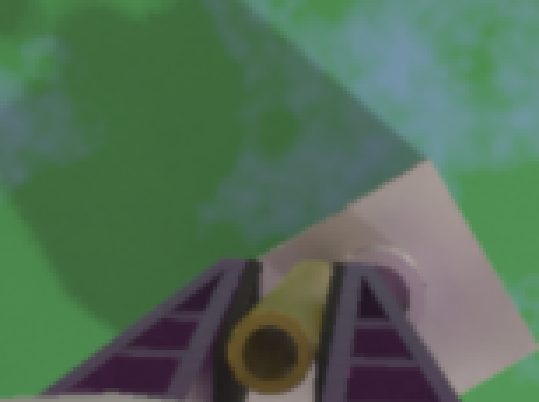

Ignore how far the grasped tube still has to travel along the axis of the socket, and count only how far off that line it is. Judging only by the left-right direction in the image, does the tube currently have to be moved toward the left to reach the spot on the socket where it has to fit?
No
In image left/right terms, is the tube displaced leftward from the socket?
Yes
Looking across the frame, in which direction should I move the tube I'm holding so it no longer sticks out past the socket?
To the right.
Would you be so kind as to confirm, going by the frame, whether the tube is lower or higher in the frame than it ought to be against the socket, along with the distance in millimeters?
Higher, 1.6 mm
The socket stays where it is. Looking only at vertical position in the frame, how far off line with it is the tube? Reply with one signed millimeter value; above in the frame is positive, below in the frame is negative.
+1.6 mm
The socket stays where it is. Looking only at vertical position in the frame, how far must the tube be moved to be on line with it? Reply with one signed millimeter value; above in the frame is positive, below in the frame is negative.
-1.6 mm
